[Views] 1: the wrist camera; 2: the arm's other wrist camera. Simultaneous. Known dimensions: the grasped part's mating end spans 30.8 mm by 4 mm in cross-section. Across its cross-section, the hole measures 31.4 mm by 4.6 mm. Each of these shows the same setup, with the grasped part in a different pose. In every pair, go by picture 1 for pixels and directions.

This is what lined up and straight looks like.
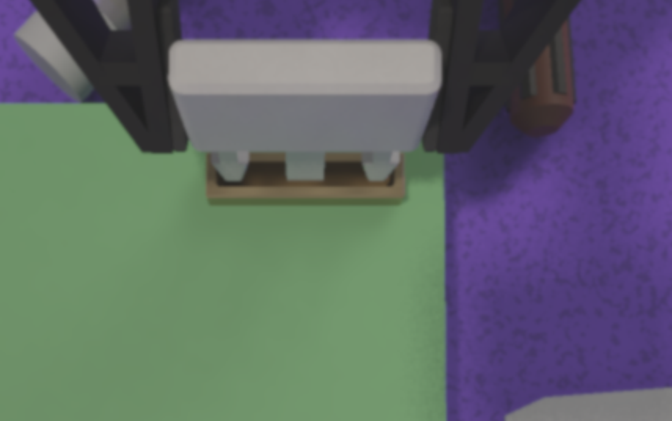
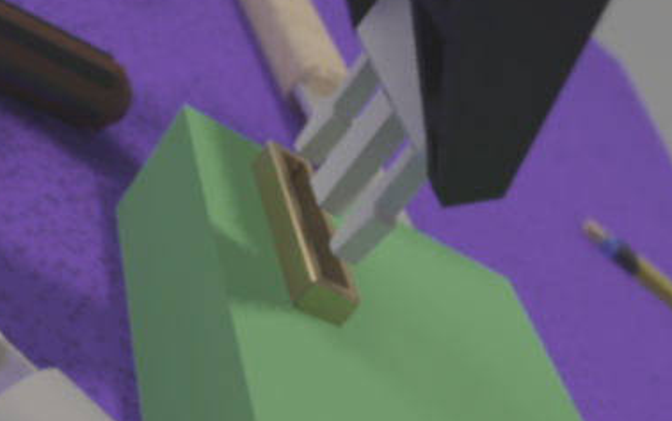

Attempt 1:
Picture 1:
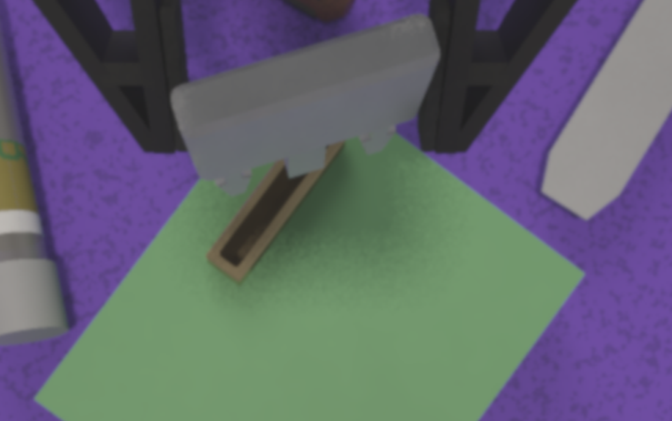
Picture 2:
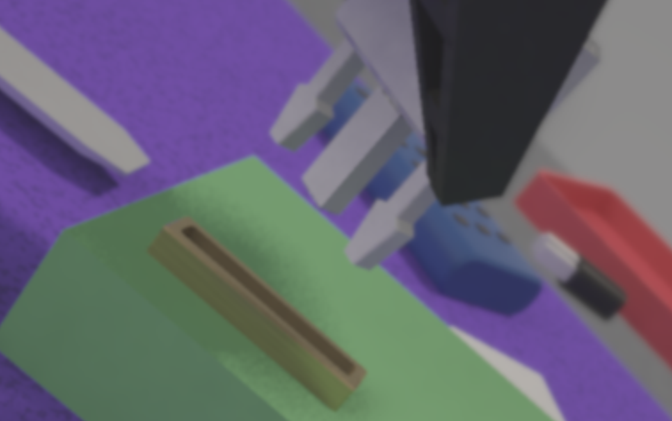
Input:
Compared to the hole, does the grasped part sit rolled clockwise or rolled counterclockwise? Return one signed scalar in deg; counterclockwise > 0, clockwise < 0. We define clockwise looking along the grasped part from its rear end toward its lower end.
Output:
-37
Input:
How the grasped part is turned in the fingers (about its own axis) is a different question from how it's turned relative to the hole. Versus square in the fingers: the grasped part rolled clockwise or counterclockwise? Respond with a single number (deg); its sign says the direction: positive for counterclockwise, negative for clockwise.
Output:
17
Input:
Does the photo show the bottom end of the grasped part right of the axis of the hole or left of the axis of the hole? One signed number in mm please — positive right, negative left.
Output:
4
